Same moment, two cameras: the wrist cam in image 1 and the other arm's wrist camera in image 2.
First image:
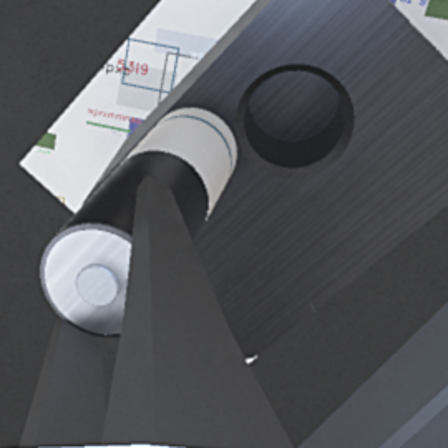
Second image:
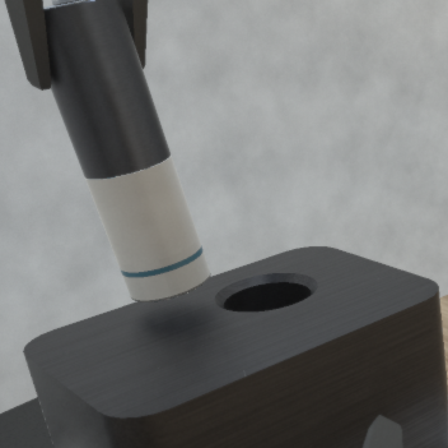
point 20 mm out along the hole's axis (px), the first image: [293, 147]
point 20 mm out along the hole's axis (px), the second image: [253, 219]

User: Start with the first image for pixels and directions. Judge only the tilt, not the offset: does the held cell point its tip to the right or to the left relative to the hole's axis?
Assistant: right
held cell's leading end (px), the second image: [171, 285]
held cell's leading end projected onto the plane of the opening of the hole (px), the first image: [195, 144]
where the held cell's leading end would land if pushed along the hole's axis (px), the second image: [175, 303]
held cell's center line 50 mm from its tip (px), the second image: [102, 92]
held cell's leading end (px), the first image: [193, 150]

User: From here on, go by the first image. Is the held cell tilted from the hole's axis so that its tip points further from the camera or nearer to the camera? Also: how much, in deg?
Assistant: nearer, 3 degrees

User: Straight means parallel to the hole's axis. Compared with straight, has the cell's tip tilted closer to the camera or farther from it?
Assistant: Closer to the camera.
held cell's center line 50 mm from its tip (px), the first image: [133, 234]

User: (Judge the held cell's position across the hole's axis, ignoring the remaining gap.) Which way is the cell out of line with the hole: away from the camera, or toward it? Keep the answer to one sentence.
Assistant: It is out of line away from the camera.

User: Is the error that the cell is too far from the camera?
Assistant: Yes
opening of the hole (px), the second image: [266, 291]
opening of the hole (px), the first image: [293, 122]
